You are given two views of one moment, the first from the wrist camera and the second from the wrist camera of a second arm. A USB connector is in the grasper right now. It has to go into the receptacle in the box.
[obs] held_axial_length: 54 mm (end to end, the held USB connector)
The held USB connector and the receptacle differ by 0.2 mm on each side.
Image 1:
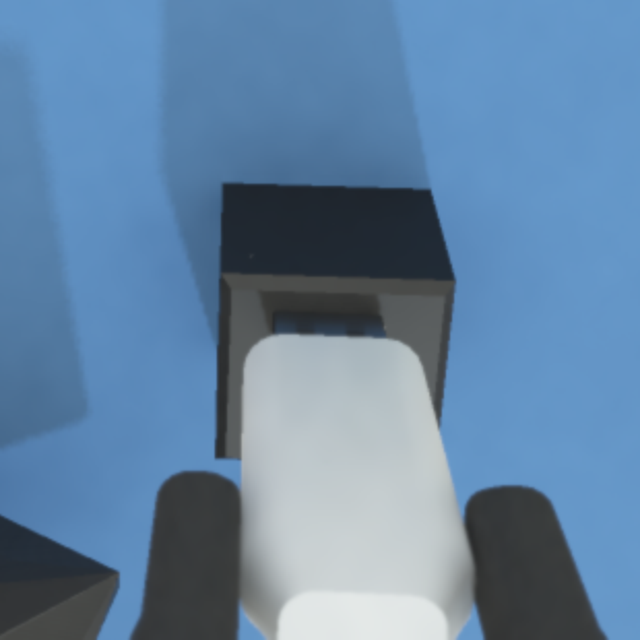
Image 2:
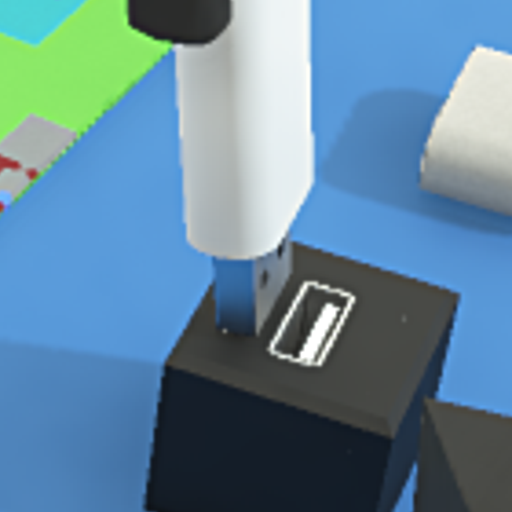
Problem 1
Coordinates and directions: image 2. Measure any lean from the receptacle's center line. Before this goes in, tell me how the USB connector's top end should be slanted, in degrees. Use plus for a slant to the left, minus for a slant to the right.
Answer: -9°
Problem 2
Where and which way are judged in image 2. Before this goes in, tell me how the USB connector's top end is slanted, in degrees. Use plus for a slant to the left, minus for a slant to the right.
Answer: +9°
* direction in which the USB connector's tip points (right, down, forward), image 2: [0.10, 0.78, 0.61]
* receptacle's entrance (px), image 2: (312, 324)
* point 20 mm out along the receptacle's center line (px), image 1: (335, 495)
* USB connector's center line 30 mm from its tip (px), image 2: (243, 65)
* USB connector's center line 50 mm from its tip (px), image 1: (358, 602)
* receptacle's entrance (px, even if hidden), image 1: (323, 377)
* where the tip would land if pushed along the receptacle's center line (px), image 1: (326, 327)
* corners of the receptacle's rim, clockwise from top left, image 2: (308, 283), (351, 297), (316, 365), (271, 351)
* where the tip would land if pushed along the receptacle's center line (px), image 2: (253, 306)
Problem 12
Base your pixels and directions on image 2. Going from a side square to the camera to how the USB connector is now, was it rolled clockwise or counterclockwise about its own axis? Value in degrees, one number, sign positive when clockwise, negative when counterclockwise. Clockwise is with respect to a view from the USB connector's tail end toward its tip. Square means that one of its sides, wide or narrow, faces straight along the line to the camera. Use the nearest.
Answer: 20
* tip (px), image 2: (254, 301)
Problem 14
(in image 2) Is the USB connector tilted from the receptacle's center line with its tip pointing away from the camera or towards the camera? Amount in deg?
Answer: towards, 1°
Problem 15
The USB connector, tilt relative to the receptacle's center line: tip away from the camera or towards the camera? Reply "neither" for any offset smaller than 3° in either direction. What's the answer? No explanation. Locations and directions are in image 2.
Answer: neither
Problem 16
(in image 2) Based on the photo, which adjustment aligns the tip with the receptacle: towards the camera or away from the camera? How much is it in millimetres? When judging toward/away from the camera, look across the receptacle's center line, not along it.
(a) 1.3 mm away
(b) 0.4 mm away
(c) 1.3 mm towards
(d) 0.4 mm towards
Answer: c
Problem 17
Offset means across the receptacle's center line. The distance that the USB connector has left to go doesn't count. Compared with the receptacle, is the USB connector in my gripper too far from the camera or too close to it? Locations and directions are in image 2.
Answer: It's too far from the camera.
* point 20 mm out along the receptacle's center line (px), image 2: (340, 175)
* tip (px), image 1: (326, 330)
